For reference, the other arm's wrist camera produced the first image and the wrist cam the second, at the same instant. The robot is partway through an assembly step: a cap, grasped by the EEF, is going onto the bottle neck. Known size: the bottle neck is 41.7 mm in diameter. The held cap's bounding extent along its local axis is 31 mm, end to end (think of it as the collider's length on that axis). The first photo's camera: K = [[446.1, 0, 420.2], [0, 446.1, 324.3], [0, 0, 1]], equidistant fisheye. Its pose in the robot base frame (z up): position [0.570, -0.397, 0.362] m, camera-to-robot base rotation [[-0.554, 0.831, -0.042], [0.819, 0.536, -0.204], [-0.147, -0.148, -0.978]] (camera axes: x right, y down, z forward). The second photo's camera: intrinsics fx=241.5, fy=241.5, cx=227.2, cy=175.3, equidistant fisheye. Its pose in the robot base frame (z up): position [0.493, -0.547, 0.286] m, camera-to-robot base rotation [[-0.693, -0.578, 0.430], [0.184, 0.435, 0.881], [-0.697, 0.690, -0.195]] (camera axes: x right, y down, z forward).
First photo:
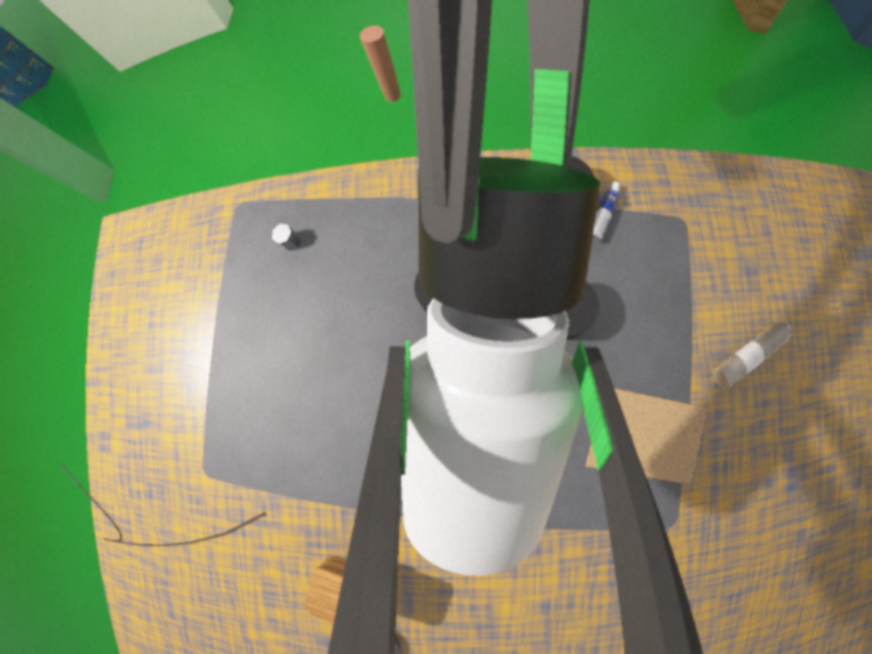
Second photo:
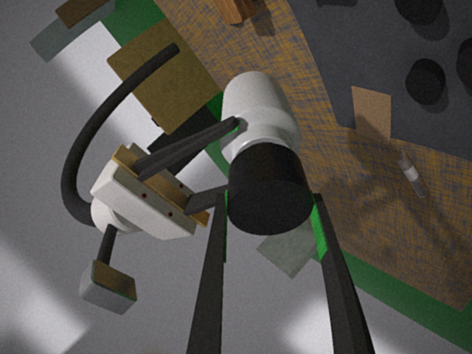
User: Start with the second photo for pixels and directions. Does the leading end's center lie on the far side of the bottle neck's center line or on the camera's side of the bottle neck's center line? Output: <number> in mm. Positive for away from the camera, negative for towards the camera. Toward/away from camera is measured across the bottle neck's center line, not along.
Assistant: 0
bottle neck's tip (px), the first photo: [498, 310]
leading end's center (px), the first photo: [501, 278]
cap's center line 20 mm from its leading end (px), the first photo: [506, 210]
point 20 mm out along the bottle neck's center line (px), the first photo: [504, 245]
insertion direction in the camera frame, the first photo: [0.00, 0.86, 0.51]
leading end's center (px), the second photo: [265, 173]
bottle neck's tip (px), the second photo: [264, 163]
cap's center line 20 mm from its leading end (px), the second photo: [268, 197]
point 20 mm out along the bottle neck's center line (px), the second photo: [267, 184]
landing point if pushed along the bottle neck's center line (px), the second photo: [264, 163]
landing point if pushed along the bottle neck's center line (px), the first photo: [498, 310]
